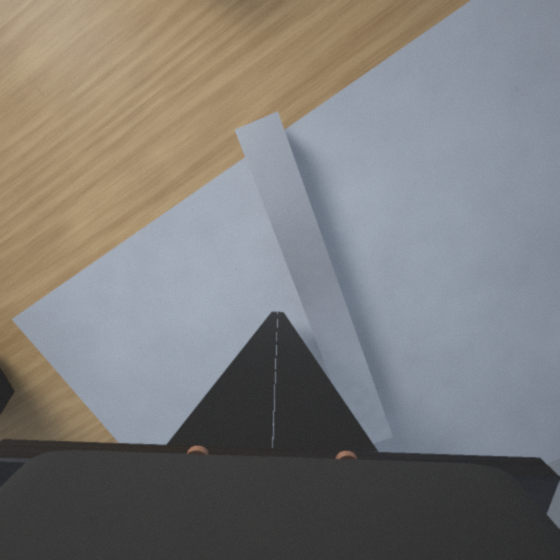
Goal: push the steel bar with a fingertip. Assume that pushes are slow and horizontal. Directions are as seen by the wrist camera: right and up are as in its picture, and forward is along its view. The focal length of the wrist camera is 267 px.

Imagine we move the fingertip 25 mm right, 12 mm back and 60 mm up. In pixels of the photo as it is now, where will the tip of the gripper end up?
(319, 219)

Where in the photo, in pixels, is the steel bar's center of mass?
(320, 296)

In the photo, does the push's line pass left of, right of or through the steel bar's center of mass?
Left of it

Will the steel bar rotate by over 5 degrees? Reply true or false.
true
